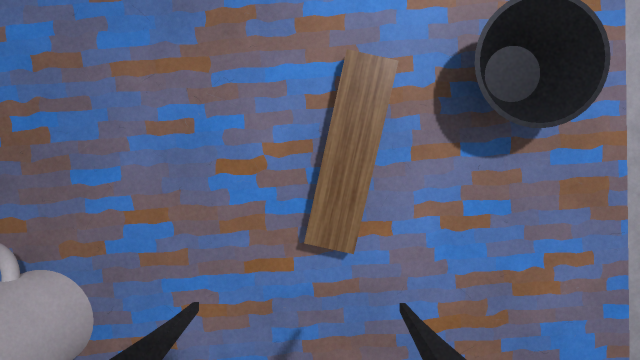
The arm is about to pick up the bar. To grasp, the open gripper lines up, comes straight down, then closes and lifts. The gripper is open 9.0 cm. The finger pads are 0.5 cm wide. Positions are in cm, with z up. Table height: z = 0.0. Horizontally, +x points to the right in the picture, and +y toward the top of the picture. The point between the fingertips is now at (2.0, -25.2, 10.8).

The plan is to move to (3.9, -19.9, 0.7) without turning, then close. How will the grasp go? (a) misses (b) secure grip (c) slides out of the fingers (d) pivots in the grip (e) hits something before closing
b
